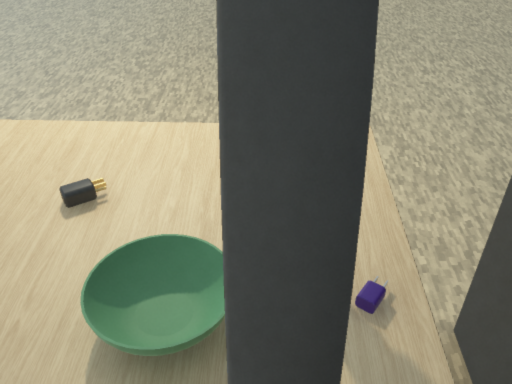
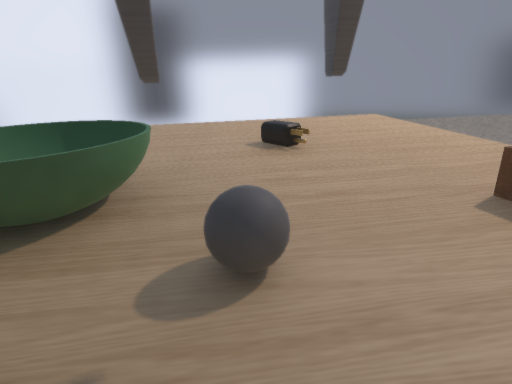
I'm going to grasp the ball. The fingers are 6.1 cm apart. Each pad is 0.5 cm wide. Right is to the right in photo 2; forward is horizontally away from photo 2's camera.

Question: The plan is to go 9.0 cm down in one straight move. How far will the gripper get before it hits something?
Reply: About 8.4 cm
